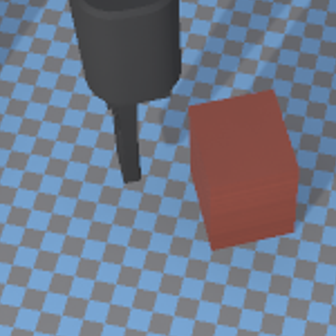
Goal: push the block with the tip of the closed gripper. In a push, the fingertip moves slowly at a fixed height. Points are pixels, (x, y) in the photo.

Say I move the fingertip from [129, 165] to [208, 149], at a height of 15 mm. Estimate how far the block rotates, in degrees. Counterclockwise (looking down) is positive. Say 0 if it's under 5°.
-15
